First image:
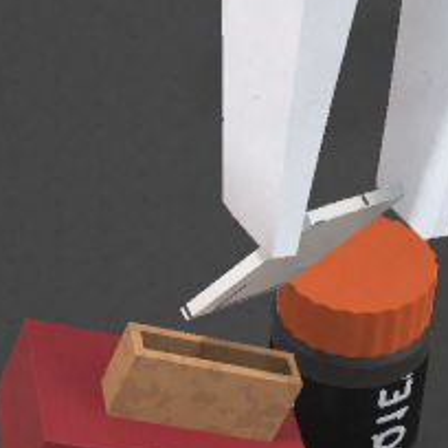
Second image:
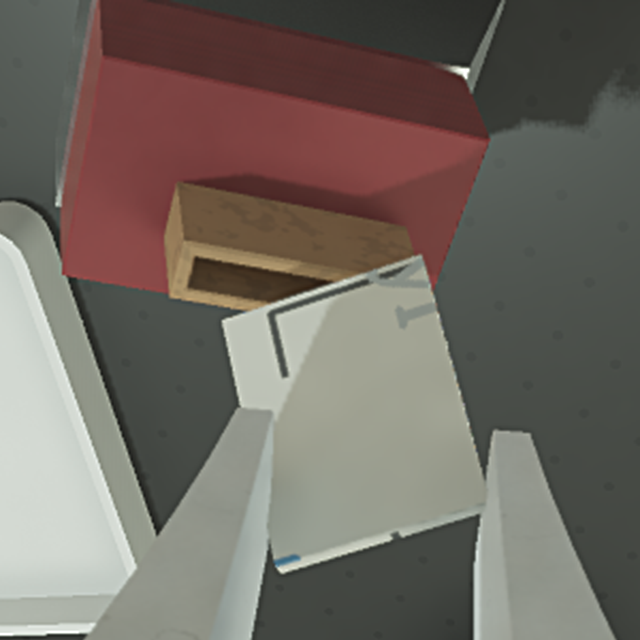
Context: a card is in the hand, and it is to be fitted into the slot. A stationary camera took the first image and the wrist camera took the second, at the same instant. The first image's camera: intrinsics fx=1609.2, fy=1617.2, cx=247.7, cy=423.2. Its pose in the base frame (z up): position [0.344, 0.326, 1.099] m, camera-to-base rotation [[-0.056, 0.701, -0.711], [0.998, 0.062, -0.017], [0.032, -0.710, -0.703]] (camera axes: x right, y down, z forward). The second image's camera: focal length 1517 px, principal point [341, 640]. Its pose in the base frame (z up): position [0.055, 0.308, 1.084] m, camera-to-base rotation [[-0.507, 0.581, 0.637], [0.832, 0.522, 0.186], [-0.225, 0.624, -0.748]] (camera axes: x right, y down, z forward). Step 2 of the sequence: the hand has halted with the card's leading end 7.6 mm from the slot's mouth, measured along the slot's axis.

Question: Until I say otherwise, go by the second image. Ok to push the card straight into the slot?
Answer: Not yet. Tilt the card's back end 23° toward the camera, pivoting on its leading end. Turn it 34° clockwise, as seen from its back end. Move the card 2.8 mm left and 4.5 mm away from the camera. Then push it straight in.

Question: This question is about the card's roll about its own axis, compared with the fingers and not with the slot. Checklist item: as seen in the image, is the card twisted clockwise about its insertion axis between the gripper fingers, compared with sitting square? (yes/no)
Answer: No
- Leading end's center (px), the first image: [232, 297]
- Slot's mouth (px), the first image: [217, 352]
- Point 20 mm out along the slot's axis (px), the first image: [266, 258]
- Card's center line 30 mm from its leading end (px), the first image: [351, 208]
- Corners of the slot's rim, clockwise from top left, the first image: [140, 329], [287, 357], [292, 375], [145, 347]
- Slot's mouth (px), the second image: [298, 292]
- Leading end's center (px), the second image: [322, 291]
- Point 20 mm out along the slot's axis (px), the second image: [318, 392]
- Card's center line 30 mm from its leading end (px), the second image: [379, 522]
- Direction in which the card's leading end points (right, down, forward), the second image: [-0.21, -0.91, 0.36]
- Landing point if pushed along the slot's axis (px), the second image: [314, 255]
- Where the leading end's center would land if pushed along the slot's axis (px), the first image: [215, 332]
